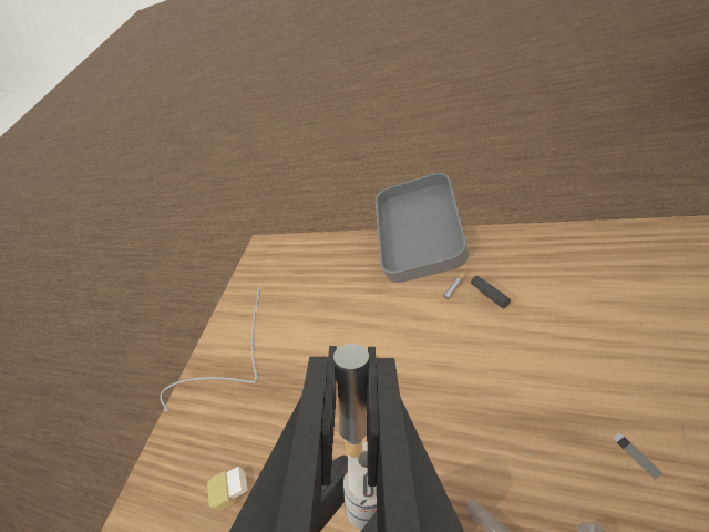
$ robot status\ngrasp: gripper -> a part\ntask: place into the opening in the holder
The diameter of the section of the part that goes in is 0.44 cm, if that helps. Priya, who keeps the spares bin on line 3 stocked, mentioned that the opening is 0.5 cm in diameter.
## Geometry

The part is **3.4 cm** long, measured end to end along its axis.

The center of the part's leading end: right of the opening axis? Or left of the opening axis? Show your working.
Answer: Leading end at [354, 452], opening at [366, 458]
Gap along the axis ≈ 7.5 mm
Pushed straight in, it lands at [354, 470]
Its miss has a component of 12.1 px left
Scale that way ≈ 3.72 px/mm
Offset = 12.1 / 3.72 = 3.3 mm
=> left
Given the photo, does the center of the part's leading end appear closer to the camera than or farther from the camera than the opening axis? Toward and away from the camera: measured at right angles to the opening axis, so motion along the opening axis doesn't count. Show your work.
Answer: Leading end at [354, 452], opening at [366, 458]
Gap along the axis ≈ 7.5 mm
Pushed straight in, it lands at [354, 470]
Its miss has a component of 10.9 px closer to the camera
Scale that way ≈ 3.39 px/mm
Offset = 10.9 / 3.39 = 3.2 mm
=> closer
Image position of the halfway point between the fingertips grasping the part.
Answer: [351, 369]
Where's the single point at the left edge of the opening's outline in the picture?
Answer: [357, 459]
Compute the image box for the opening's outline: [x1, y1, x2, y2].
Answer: [357, 450, 376, 467]
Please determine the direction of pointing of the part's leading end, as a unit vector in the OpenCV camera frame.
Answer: [0.02, 0.84, 0.54]
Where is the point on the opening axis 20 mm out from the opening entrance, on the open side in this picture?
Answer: [366, 409]
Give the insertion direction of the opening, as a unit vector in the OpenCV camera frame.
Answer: [0.02, 0.84, 0.54]
